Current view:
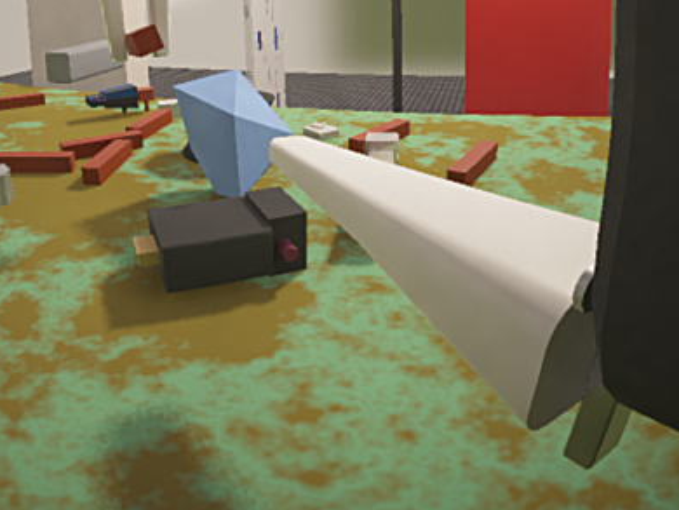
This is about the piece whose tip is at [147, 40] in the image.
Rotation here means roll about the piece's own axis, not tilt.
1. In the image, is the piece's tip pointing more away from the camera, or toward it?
Toward
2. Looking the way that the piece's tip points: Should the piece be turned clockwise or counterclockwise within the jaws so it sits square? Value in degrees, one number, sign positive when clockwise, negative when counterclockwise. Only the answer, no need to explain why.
-17
